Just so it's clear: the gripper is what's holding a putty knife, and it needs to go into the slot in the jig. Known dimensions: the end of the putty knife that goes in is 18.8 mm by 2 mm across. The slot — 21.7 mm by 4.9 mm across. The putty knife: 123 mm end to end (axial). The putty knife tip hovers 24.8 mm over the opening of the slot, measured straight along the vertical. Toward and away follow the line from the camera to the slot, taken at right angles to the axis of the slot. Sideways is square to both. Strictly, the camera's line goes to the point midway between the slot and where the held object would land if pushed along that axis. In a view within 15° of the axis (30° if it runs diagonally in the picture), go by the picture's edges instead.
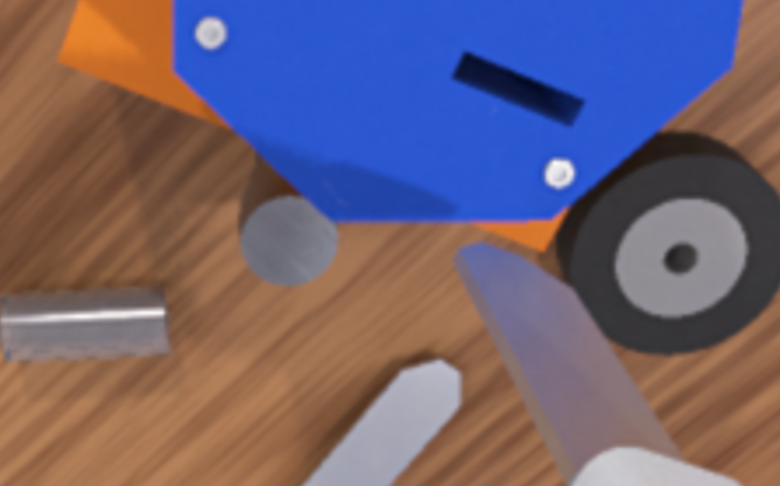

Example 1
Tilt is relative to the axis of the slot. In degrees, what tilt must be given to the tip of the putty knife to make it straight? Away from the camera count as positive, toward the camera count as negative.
+4°
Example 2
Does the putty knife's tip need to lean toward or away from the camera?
It needs to lean away from the camera.
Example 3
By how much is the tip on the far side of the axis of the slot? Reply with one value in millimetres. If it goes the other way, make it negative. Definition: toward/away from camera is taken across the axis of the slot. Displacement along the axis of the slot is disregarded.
+11.8
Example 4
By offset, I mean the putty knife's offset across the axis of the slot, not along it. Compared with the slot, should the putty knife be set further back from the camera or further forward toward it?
Further forward
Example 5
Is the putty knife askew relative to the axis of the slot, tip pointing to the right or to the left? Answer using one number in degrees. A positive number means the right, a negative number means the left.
-2
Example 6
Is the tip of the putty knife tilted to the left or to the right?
The tip is tilted to the left.
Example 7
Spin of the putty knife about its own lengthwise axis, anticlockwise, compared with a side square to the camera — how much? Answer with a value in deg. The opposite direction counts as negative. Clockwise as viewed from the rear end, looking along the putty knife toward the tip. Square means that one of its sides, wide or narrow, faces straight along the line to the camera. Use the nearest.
+36
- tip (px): [499, 251]
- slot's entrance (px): [518, 89]
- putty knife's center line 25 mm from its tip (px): [544, 329]
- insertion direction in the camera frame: [0.02, -0.46, 0.89]
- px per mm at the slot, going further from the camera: 5.9
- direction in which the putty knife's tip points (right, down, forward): [-0.05, -0.48, 0.88]
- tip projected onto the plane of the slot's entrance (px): [472, 192]
